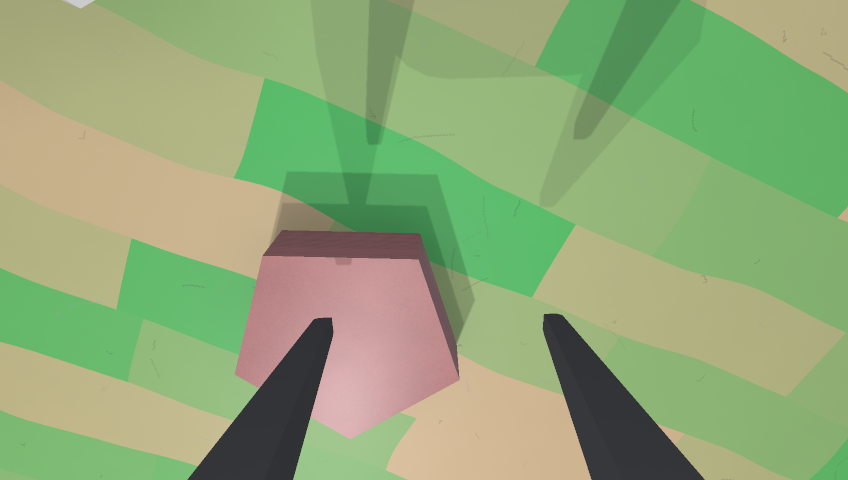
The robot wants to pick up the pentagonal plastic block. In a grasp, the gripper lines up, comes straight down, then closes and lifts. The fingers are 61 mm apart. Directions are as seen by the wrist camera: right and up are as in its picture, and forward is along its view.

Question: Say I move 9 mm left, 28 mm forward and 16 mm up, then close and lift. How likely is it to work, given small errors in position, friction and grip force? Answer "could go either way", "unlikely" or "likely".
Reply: unlikely

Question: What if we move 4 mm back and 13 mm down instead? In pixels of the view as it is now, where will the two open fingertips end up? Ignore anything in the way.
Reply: [330, 371] and [546, 368]

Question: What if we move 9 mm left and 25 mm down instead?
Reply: [301, 411] and [511, 408]

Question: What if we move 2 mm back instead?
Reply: [331, 326] and [544, 322]
